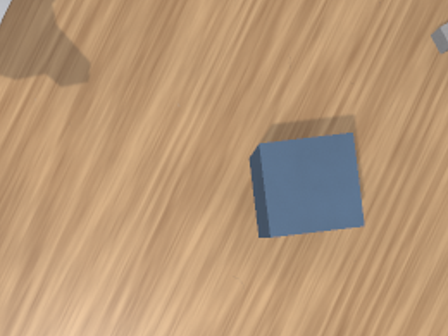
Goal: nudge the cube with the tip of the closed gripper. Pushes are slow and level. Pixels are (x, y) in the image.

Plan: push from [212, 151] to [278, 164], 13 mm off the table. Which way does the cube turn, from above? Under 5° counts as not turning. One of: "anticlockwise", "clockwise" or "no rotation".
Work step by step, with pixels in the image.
In the image, it goes mostly right.
The center of mass is at [302, 189]. Projected to the push's height, it's at [297, 191].
The push's line passes above the center of mass.
Pushing right, above the center of mass, turns it clockwise.
Answer: clockwise
